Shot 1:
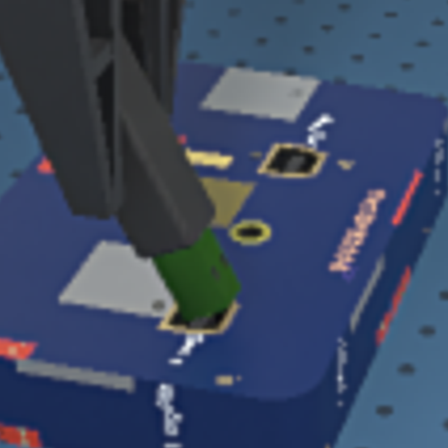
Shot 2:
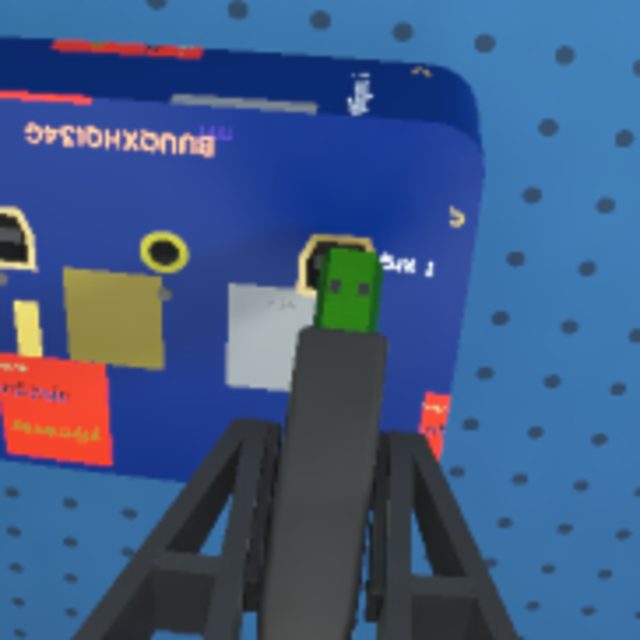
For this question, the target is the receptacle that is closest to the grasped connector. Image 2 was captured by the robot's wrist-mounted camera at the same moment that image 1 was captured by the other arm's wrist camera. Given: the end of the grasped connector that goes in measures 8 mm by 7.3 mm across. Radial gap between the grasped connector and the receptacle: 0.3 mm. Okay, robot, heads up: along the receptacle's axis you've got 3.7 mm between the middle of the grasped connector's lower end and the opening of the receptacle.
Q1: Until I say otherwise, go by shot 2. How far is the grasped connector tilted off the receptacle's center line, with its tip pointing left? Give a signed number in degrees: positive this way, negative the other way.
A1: -1.9
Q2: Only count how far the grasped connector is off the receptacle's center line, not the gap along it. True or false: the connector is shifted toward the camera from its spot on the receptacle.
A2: True
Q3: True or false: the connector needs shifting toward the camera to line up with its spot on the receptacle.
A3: False
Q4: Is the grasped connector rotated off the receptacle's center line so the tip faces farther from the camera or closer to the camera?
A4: Closer
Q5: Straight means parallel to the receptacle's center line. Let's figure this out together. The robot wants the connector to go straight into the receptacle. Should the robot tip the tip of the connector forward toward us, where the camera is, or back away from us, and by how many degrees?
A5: Back away from us, 25.0 degrees.
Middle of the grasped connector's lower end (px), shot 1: (216, 303)
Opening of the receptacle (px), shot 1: (201, 313)
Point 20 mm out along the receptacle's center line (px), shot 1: (191, 202)
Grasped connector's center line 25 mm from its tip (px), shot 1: (137, 160)
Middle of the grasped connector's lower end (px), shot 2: (352, 263)
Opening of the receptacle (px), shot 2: (338, 267)
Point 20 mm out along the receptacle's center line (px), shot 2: (330, 362)
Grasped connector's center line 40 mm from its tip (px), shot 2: (313, 565)
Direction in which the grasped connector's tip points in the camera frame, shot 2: [0.16, -0.81, 0.56]
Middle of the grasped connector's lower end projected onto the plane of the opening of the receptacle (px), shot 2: (353, 247)
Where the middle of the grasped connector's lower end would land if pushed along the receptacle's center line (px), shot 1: (217, 323)
